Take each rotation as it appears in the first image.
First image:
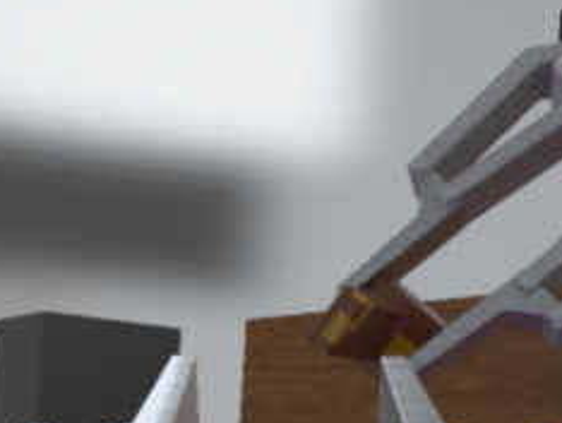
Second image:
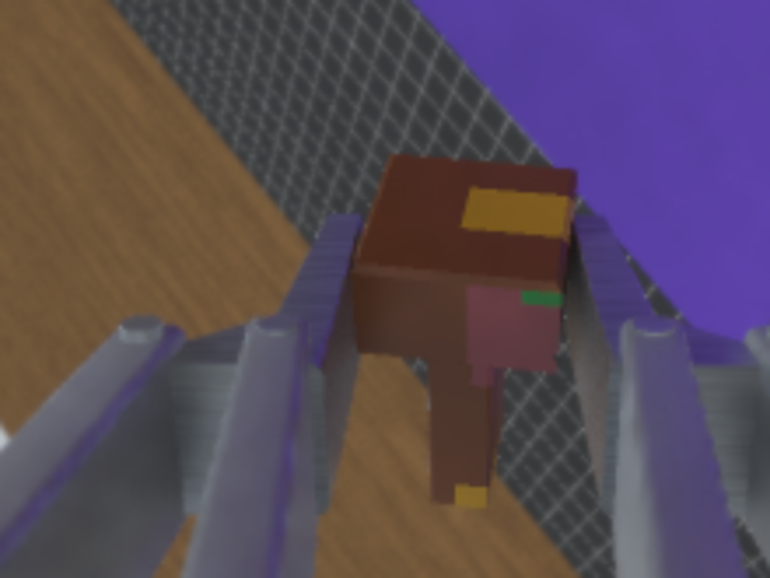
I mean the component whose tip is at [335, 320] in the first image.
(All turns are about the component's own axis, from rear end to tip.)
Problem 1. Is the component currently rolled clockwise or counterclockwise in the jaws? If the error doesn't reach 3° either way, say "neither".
Counterclockwise
